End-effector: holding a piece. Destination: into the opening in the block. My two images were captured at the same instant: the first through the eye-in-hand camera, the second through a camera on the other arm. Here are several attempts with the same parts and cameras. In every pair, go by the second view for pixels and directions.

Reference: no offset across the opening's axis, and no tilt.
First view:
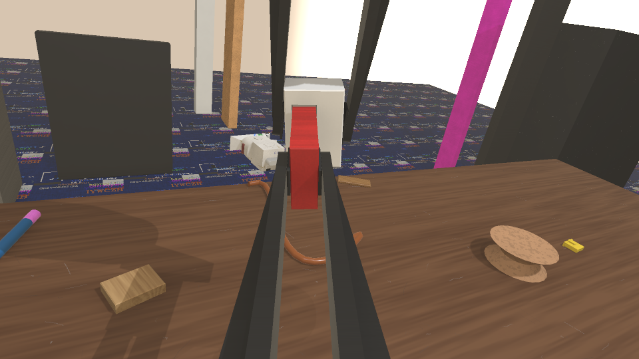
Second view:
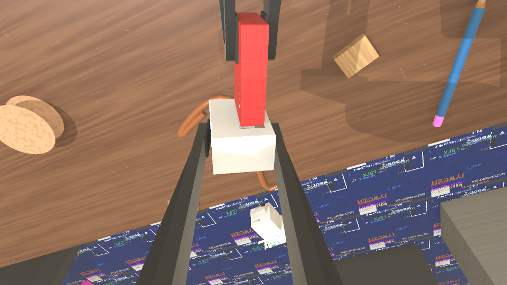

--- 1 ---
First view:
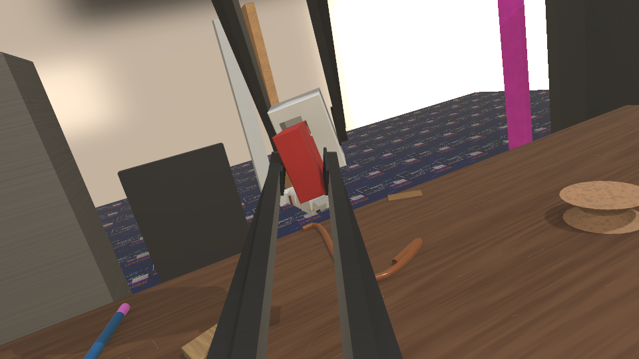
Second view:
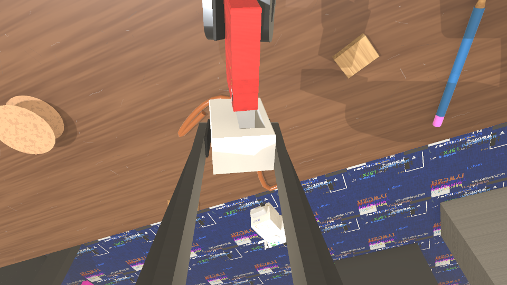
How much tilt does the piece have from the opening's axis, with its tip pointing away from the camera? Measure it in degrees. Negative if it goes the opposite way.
10
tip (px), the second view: x=241, y=94
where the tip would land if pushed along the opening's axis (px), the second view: x=241, y=113

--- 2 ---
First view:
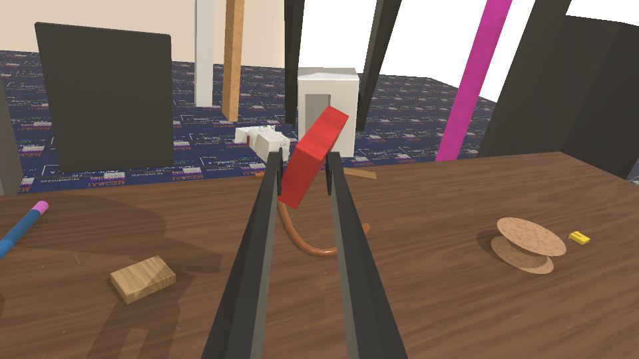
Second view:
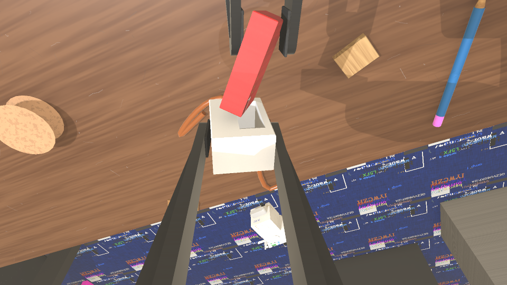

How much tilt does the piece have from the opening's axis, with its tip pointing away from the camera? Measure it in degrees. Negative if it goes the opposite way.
-3
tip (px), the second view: x=237, y=104
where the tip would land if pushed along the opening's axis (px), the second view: x=237, y=110
